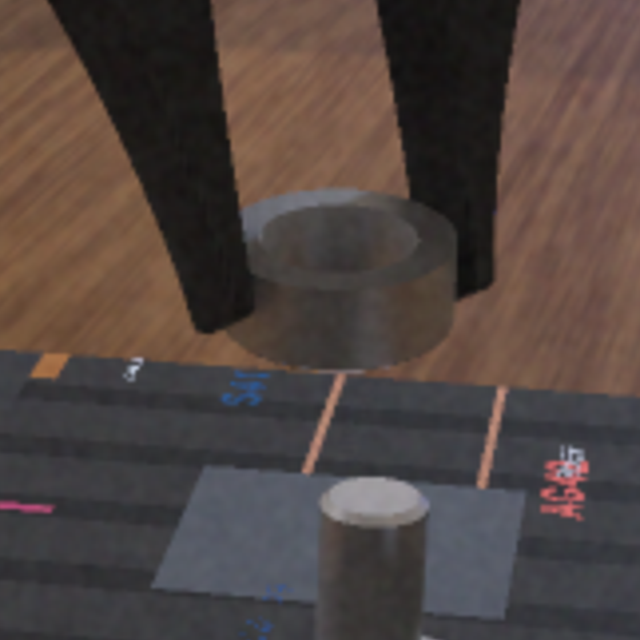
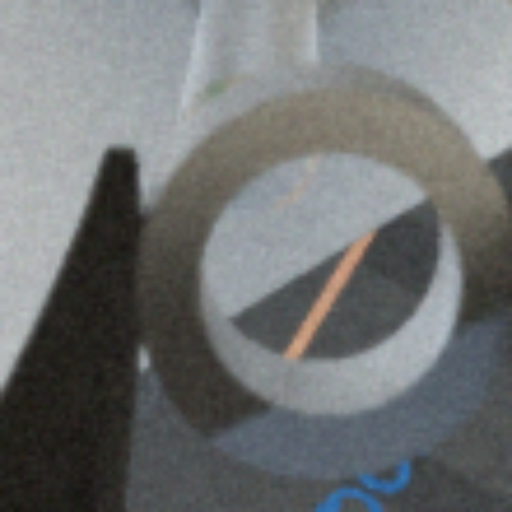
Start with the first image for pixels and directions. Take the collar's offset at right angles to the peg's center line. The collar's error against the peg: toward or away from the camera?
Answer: Toward

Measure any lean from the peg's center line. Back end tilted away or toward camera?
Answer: toward

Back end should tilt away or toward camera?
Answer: away

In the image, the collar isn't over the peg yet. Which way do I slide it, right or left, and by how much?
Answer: Right, 5.2 mm

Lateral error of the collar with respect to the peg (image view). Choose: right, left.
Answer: Left
